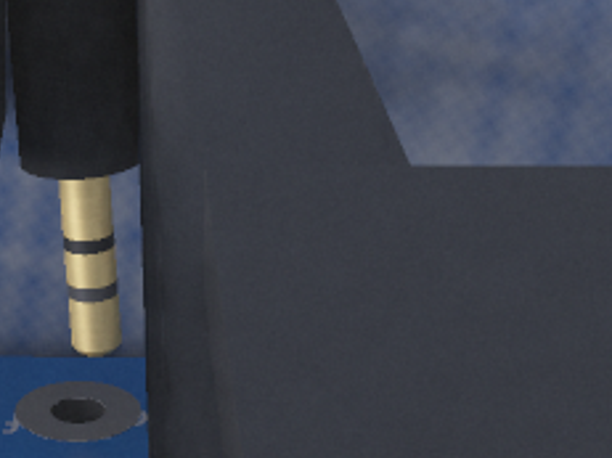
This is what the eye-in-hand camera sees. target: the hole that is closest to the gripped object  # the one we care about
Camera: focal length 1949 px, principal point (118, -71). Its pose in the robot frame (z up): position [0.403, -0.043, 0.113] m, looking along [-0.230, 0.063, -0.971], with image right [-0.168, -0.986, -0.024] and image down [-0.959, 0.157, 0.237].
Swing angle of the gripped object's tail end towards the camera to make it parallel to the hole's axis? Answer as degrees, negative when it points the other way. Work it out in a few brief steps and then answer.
Tip at (97, 348)
20 mm back along its center line: (76, 74)
If it were straight, that would be at (96, 76)
The difference has a component of 3.0 px further from the camera
At about 4.57 px/mm, that's 3.0 / 4.57 = 0.7 mm
Its tail end leans asin(0.7 / 20) = 2° that way, so its tip points nearer to the camera
Answer: 2
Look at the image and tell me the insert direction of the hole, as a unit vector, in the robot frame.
[-0.99, 0.17, 0.00]
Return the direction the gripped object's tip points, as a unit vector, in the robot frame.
[-0.99, 0.10, 0.03]
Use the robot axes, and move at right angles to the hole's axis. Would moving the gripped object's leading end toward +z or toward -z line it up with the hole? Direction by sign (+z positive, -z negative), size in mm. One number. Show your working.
Move to the right ≈ -1.4 mm, along [-0.17, -0.99, -0.04]
Move further from the camera ≈ -1.2 mm, along [0.01, 0.04, -1.00]
z: -1.4 × -0.04 + -1.2 × -1.0 = 1.3 mm
Answer: 1.3
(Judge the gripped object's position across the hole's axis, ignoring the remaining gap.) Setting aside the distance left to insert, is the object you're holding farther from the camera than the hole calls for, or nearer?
Farther
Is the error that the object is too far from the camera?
Yes
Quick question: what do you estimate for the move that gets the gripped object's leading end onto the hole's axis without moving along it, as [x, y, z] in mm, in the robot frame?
[0.2, 1.3, 1.3]
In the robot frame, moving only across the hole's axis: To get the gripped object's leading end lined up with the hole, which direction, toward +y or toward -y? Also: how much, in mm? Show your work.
Move to the right ≈ -1.4 mm, along [-0.17, -0.99, -0.04]
Move further from the camera ≈ -1.2 mm, along [0.01, 0.04, -1.00]
y: -1.4 × -0.99 + -1.2 × 0.04 = 1.3 mm
Answer: 1.3 mm +y
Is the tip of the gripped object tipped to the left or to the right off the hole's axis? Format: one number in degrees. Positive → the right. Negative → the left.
4
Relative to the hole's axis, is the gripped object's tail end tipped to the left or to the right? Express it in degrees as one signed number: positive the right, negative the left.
-4
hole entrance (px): (78, 410)
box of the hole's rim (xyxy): [50, 397, 105, 423]
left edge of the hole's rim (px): (50, 411)
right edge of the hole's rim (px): (105, 410)
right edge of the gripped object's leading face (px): (114, 347)
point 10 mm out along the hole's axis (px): (77, 277)
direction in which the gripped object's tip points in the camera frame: [0.07, 0.98, 0.21]
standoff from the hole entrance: 4.1 mm
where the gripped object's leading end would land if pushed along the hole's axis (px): (97, 402)
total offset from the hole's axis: 1.8 mm
